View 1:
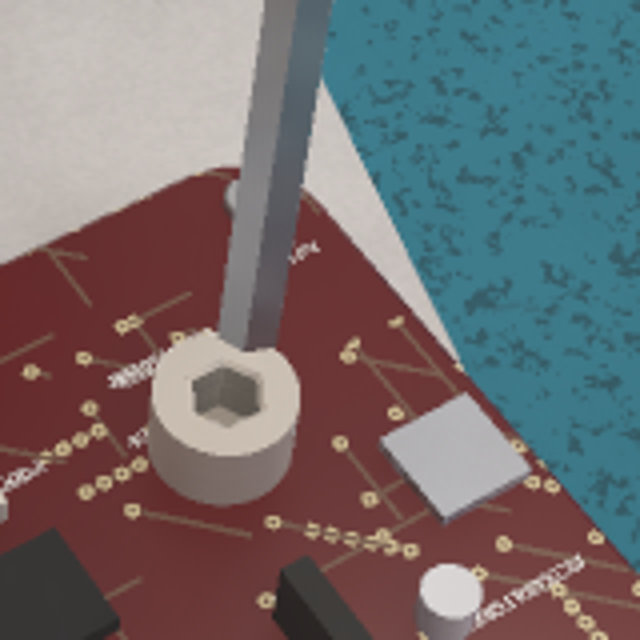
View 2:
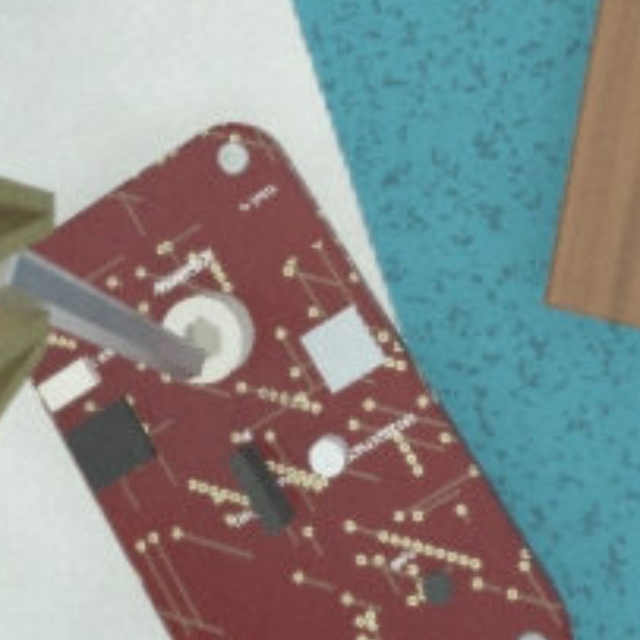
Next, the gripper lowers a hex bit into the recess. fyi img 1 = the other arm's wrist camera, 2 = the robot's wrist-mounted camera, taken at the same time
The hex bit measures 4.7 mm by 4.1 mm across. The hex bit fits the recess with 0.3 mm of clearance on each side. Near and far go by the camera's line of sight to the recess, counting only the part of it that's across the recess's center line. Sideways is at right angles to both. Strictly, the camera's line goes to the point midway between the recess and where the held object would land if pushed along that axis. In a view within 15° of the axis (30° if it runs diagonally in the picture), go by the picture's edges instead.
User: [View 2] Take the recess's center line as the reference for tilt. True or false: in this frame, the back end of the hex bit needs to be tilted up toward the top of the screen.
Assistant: False
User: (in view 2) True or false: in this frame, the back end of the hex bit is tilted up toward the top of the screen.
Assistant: True
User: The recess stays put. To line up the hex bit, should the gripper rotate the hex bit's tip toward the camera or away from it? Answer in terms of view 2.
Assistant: Rotate the tip 10° toward the camera.
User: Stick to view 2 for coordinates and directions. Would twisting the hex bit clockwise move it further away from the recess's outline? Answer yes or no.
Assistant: Yes
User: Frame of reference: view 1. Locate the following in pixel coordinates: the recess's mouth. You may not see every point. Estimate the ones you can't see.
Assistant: (226, 393)
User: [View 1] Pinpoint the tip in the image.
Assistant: (247, 334)
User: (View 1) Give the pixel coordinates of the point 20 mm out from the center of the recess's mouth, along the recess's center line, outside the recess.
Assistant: (246, 218)
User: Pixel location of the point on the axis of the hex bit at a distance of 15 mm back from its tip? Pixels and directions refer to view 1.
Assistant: (275, 154)
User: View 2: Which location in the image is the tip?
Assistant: (187, 362)
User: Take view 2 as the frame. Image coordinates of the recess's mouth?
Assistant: (200, 340)
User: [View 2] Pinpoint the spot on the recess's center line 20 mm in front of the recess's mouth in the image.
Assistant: (154, 365)
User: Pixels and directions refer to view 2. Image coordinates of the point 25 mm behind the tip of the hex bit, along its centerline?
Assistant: (138, 337)
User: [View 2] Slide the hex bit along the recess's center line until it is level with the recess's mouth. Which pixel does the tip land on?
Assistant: (207, 351)
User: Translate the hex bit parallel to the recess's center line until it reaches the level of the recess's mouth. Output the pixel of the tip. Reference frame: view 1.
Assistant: (238, 408)
